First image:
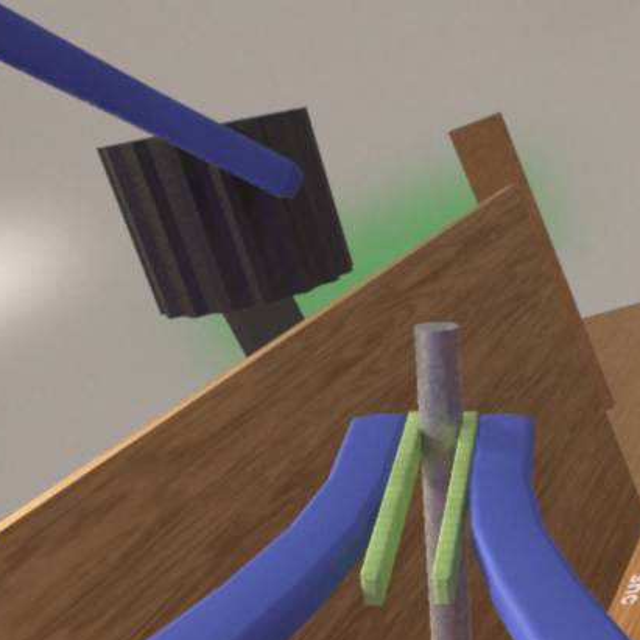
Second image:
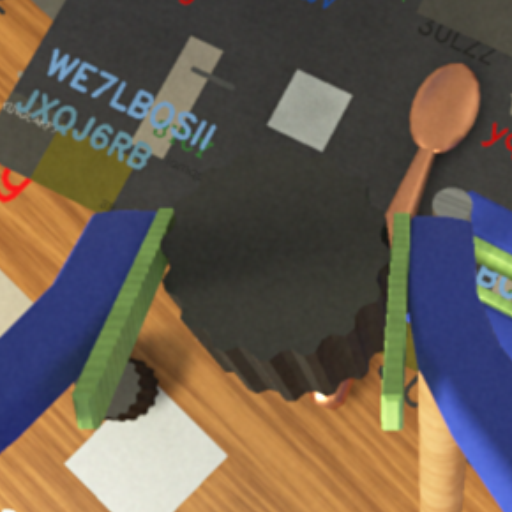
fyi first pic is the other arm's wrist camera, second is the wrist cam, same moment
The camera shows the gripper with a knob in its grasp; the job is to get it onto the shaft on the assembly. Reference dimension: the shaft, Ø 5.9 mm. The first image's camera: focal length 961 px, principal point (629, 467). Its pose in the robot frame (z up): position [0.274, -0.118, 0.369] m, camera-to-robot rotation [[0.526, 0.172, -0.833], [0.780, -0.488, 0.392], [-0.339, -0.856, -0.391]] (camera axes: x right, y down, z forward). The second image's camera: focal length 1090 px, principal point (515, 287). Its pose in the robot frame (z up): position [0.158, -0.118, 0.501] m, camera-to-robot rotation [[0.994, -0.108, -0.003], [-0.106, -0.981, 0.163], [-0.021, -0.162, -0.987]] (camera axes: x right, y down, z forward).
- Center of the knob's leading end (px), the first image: (259, 288)
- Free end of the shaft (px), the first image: (436, 326)
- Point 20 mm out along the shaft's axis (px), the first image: (429, 170)
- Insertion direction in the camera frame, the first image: [-0.02, 0.94, 0.34]
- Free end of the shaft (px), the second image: (452, 204)
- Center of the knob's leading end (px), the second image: (300, 305)
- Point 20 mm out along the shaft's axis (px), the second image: (455, 118)
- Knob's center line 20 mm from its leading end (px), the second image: (278, 255)
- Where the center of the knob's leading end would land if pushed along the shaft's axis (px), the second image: (302, 315)
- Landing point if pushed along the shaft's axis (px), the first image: (262, 309)
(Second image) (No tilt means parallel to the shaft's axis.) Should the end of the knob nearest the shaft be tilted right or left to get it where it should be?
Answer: left
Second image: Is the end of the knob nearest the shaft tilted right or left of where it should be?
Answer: right
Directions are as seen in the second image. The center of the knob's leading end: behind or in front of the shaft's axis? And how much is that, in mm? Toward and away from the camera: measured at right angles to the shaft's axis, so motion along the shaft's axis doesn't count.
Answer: In front, 17.2 mm
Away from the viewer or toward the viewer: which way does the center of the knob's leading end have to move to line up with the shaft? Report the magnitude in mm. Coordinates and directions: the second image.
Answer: Away, 17.2 mm
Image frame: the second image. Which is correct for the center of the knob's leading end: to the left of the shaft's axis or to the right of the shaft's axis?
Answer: Left
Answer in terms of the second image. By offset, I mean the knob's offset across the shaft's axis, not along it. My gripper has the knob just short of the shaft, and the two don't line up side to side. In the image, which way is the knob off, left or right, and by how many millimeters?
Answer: Left, 22.4 mm
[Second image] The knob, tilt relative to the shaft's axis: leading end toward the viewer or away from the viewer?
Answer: Away
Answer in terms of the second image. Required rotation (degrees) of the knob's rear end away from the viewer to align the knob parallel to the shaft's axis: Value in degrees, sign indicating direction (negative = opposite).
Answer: 12
